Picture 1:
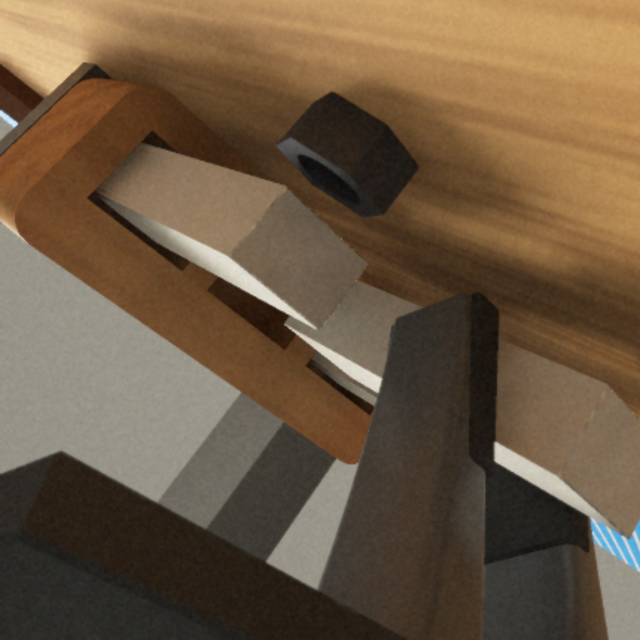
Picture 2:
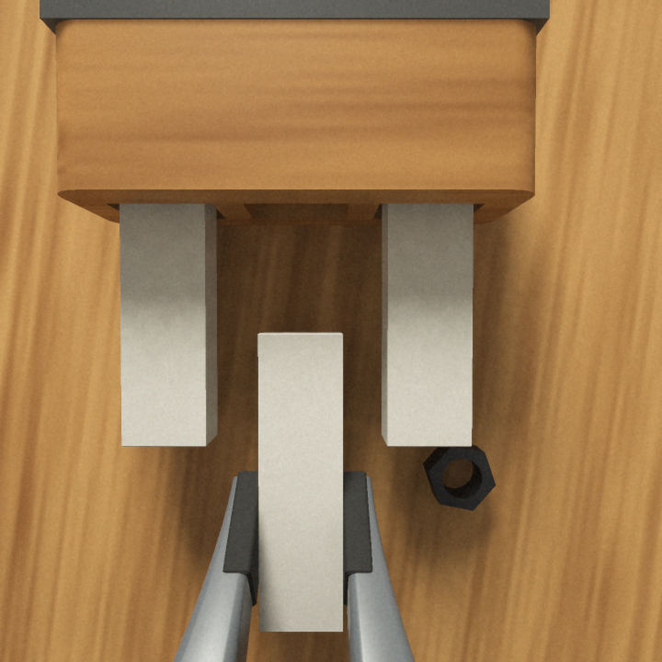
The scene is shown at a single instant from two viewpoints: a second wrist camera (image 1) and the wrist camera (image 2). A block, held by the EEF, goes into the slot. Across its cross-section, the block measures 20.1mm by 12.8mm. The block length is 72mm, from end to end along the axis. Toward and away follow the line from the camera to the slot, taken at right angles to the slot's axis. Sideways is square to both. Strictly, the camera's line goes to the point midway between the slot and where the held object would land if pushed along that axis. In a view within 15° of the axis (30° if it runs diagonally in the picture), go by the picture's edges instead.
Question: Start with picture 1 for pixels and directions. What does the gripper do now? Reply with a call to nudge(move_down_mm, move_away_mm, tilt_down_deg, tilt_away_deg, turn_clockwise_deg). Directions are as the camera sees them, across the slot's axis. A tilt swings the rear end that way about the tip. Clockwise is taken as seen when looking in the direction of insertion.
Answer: nudge(-0.1, 1.0, 0, 0, 0)
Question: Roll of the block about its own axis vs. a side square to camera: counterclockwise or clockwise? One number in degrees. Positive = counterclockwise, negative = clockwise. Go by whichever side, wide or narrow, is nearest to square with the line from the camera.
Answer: -10
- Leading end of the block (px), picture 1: (338, 323)
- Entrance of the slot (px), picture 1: (273, 288)
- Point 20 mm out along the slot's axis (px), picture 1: (317, 311)
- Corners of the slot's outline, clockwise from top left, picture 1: (261, 225), (332, 287), (284, 350), (206, 290)
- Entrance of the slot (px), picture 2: (297, 212)
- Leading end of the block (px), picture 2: (301, 332)
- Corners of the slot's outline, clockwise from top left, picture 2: (242, 203), (348, 203), (346, 219), (253, 219)
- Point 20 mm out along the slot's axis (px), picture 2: (298, 292)
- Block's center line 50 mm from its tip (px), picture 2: (302, 531)
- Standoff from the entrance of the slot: 30.0 mm
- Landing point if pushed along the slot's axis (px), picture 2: (301, 211)
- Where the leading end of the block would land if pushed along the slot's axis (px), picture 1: (269, 287)
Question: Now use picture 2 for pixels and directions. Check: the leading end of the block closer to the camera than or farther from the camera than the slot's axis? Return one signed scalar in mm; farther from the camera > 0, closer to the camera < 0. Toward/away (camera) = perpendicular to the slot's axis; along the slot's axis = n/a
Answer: -0.4
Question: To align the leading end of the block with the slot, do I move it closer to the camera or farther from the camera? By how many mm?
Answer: Farther, 0.4 mm
